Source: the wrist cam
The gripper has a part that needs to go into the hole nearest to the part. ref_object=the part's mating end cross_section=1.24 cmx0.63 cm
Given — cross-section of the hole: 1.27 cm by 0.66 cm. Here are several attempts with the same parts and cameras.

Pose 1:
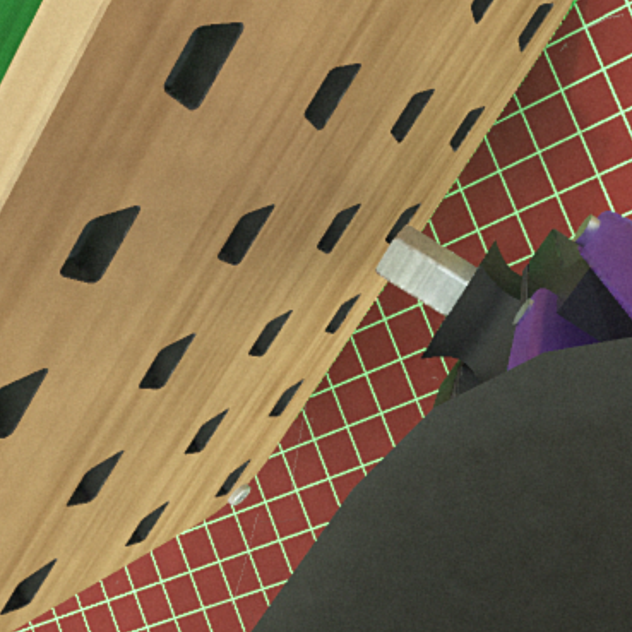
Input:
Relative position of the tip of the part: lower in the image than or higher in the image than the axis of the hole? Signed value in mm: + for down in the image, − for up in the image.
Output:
-3.3

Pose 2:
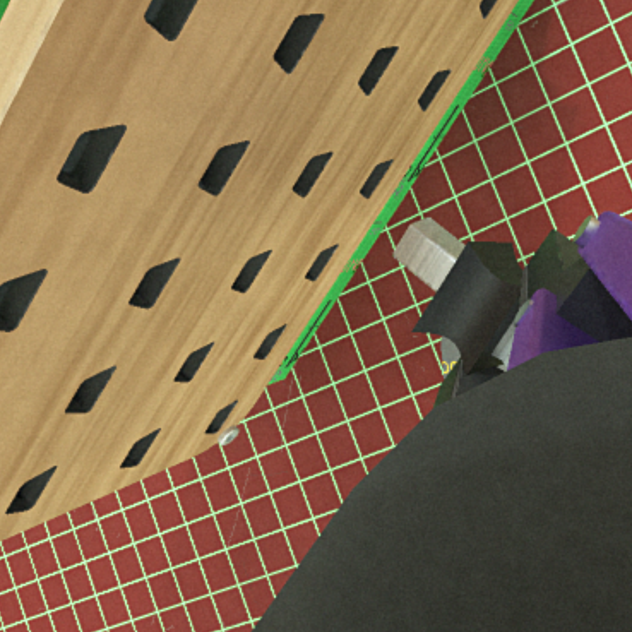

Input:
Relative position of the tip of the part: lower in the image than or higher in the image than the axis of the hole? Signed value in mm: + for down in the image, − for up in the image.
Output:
-2.9

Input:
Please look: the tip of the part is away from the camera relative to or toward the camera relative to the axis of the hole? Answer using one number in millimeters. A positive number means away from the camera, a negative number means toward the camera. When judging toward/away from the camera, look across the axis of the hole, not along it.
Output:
1.9

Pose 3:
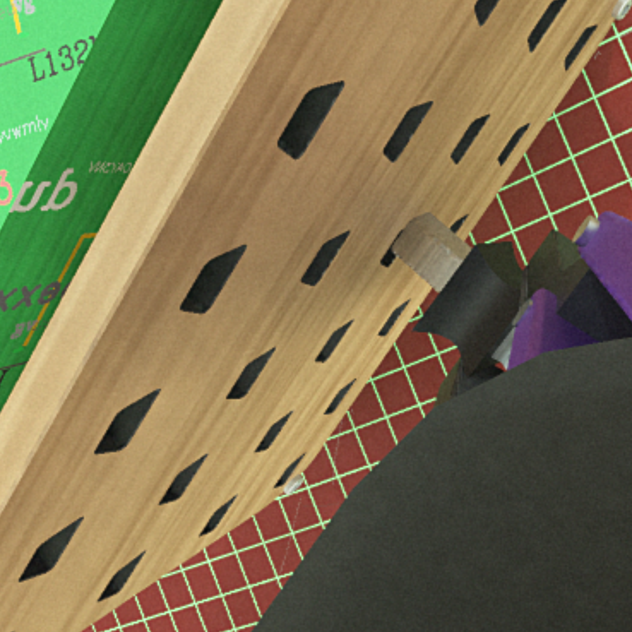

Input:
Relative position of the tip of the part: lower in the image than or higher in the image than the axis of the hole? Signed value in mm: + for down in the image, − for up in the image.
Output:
-3.3

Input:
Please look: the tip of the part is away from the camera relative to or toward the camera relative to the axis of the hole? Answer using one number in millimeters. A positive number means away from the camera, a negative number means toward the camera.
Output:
-1.2

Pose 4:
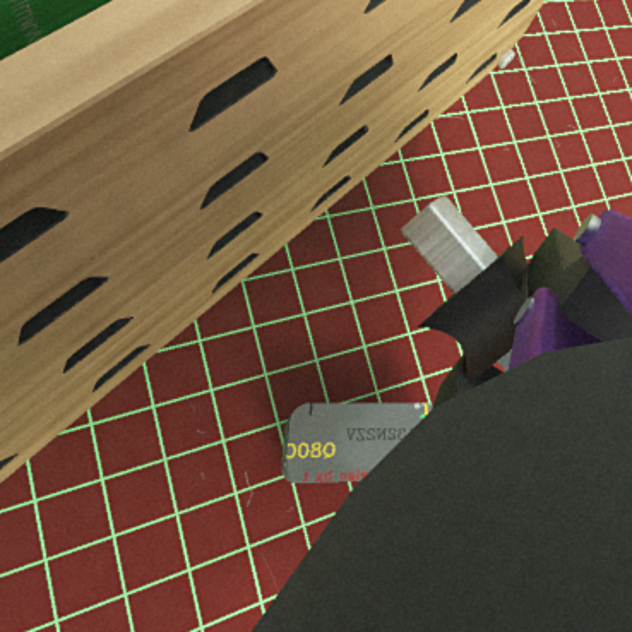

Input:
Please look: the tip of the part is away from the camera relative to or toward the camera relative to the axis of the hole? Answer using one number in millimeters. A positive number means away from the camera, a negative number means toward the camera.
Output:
-2.0

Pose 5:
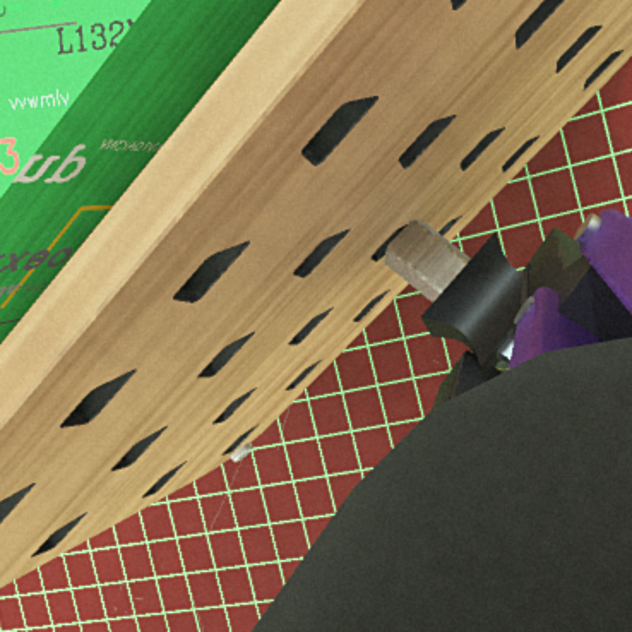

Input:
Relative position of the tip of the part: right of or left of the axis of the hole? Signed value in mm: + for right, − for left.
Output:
2.4

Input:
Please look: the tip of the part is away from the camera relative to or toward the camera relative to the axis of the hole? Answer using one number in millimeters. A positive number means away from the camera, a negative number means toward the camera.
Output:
-0.8
